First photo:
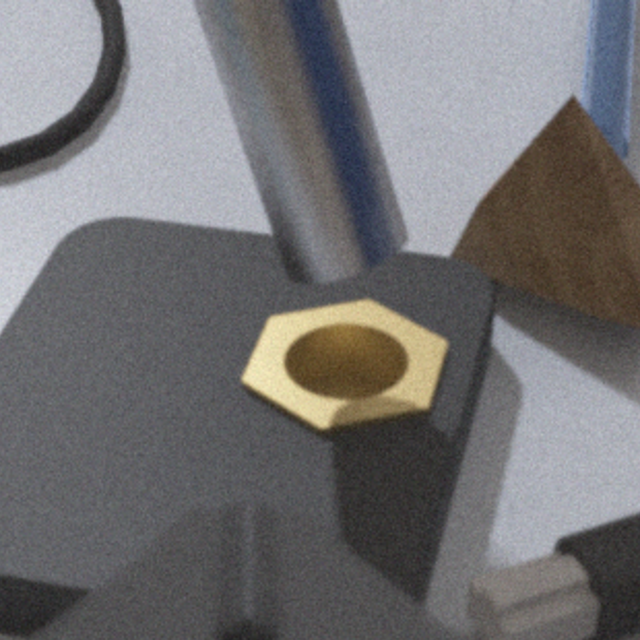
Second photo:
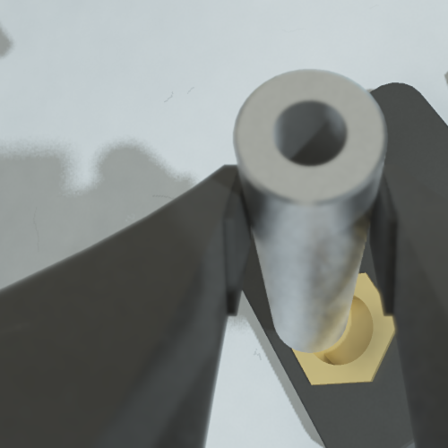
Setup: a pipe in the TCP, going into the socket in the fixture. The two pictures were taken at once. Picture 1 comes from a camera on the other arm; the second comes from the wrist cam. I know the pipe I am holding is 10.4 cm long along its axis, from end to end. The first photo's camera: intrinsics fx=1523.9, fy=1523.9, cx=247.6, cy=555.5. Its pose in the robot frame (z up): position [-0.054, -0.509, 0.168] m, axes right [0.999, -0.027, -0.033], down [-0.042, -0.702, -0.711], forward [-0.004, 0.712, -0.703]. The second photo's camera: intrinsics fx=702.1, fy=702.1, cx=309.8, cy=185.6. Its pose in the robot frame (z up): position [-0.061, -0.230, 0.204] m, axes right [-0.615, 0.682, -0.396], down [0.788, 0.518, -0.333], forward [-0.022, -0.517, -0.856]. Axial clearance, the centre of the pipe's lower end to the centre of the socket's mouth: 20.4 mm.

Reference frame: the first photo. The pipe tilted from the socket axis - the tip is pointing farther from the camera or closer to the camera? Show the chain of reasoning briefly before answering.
If it were straight, the pipe would be seen about 56° from end-on
It's seen about 72° from end-on
Its back end leans 72 - 56 = 16° farther from the camera, so its tip points closer to the camera
Final answer: closer
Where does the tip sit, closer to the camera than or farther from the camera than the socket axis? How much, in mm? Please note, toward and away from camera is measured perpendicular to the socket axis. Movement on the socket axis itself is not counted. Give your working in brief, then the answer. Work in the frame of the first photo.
The first photo: tip at (347, 256), socket at (346, 360)
The second photo: tip at (310, 314), socket at (338, 328)
Let g be the gap along the axis, d the offset away from the first photo's camera, and s the offset to the right in the first photo
s ≈ -0.1 mm
In the first photo it looks 16.1 mm out along the axis: 0.79 g + 0.61 d = 16.1
In the second photo it looks 8.2 mm out along the axis: 0.39 g - 0.86 d + 0.33 s = 8.2
Solving: g = 20.6 mm, d = -0.2 mm
Final answer: closer, 0.2 mm
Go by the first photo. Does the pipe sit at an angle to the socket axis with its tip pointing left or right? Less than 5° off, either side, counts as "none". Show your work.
Tip at (347, 256)
30 mm back along its center line: (286, 67)
If it were straight, that would be at (350, 76)
The difference has a component of 64.6 px left
At about 6.95 px/mm, that's 64.6 / 6.95 = 9.3 mm
Its back end leans asin(9.3 / 30) = 18° that way, so its tip points right
Final answer: right
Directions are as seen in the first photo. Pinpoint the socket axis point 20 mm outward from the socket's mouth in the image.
(347, 257)
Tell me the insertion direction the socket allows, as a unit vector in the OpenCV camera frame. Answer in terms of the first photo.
[0.03, 0.71, 0.70]
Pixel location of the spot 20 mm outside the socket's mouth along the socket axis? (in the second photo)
(311, 316)
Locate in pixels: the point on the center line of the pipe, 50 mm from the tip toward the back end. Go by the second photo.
(310, 258)
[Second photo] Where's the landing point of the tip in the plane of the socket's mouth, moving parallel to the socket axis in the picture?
(338, 327)
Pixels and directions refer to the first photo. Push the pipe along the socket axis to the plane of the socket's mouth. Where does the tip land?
(345, 361)
